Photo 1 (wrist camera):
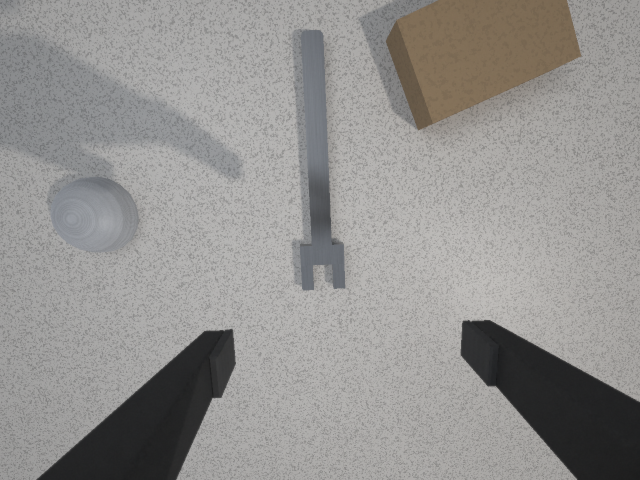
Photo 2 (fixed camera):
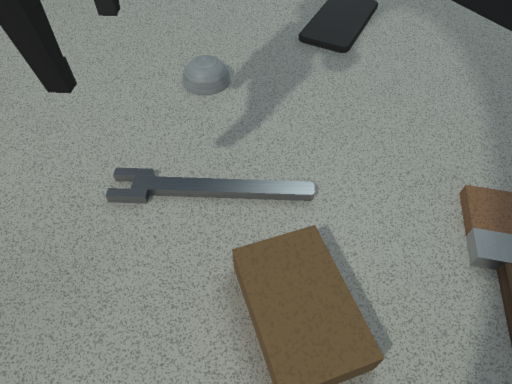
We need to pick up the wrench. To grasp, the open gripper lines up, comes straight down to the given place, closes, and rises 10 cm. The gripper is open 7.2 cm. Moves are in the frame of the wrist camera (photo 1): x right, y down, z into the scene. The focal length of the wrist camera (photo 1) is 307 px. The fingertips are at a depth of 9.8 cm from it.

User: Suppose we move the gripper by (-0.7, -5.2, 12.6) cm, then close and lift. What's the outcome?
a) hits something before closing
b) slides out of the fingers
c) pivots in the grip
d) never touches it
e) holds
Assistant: e

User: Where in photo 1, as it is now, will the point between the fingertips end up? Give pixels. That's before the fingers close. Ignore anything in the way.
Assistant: (322, 212)

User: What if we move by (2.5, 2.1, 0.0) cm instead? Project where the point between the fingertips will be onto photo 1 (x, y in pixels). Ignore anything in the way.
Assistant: (425, 407)

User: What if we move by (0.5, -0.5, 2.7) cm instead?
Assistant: (354, 307)

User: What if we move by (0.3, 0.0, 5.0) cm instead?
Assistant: (345, 307)

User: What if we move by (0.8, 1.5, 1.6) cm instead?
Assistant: (365, 368)
